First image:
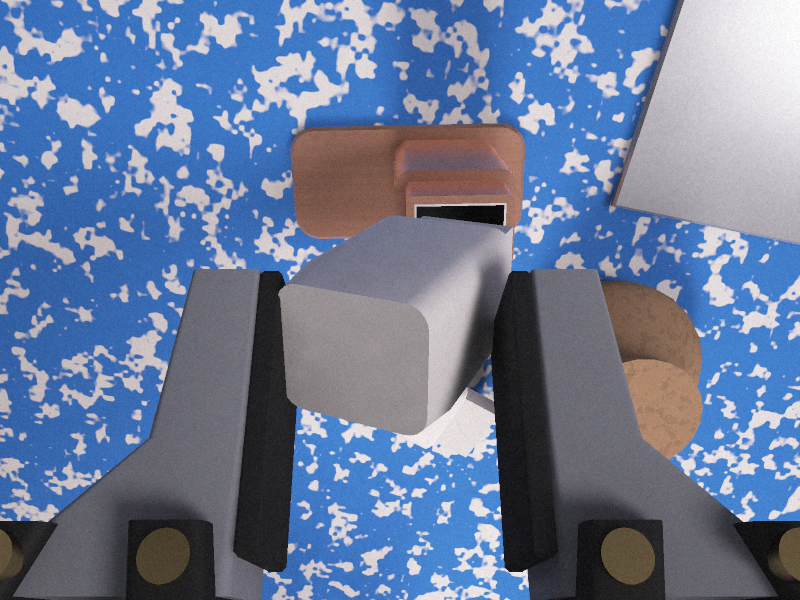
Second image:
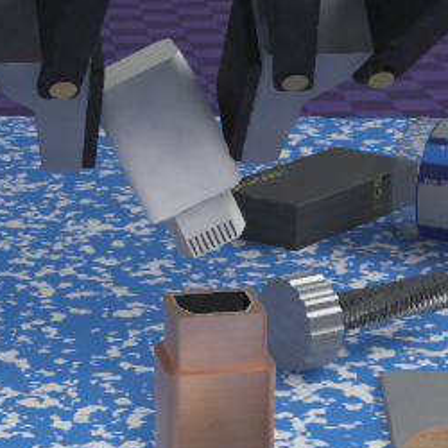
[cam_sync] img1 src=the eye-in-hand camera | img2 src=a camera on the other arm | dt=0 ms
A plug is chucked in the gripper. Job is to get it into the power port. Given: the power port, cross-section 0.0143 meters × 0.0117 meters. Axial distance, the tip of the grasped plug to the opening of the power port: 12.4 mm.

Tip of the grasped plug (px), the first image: (466, 257)
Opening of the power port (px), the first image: (459, 240)
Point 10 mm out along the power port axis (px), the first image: (465, 259)
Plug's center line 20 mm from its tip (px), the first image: (413, 304)
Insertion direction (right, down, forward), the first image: [0.00, -0.38, 0.93]
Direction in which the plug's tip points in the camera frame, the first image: [0.42, -0.34, 0.84]
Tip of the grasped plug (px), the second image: (212, 239)
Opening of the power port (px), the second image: (214, 302)
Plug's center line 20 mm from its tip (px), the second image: (169, 146)
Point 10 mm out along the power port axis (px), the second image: (214, 253)
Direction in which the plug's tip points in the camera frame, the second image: [0.40, 0.79, 0.46]
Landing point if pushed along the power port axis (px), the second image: (212, 300)
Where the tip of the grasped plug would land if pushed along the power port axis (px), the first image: (459, 233)
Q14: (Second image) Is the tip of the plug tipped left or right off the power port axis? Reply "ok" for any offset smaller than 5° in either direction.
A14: Right
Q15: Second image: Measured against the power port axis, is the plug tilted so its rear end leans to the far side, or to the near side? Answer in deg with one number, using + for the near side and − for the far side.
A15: 5
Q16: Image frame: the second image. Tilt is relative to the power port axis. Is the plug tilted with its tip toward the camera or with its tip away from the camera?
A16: It's tilted 5° with its tip away from the camera.
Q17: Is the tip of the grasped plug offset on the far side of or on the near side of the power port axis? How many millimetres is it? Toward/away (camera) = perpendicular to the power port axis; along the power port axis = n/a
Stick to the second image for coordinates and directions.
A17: 1.2 mm to the far side
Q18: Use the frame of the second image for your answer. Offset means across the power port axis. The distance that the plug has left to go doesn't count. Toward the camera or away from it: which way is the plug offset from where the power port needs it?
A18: Away
